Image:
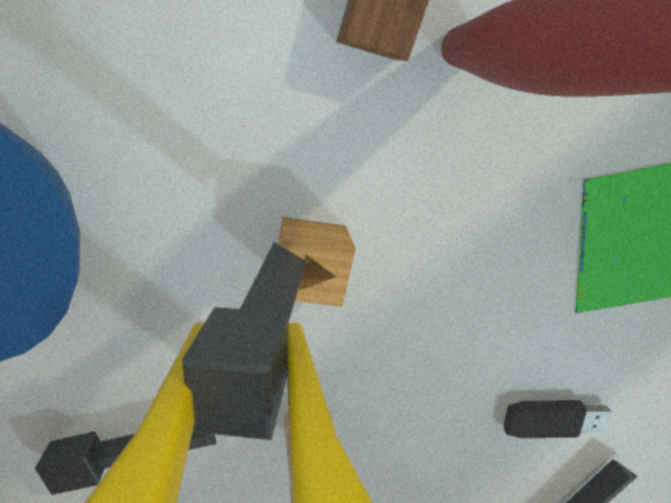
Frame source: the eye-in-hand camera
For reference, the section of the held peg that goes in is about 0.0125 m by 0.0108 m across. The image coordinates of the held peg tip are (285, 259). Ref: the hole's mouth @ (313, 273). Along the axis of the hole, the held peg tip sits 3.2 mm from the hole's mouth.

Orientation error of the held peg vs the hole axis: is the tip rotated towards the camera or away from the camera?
Away

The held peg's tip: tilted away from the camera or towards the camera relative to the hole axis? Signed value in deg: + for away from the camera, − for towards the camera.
3

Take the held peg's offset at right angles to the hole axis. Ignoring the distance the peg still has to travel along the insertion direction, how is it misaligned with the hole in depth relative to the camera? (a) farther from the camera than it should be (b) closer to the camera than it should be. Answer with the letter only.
b

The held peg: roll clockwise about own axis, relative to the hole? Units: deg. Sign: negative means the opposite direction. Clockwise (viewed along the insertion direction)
-8

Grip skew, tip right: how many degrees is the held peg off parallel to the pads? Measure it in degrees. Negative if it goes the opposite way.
9

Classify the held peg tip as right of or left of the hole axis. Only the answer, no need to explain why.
Left

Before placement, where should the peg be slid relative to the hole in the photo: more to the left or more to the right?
It should be slid more to the right.

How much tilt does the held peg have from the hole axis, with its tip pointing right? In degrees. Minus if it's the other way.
9

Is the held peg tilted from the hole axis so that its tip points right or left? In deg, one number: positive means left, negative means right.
-9
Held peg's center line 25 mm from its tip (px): (272, 289)
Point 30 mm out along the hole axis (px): (321, 315)
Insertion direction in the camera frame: [-0.01, -0.42, 0.91]
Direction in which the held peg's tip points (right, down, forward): [0.15, -0.39, 0.91]
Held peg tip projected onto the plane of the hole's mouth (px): (284, 256)
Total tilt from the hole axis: 9 deg
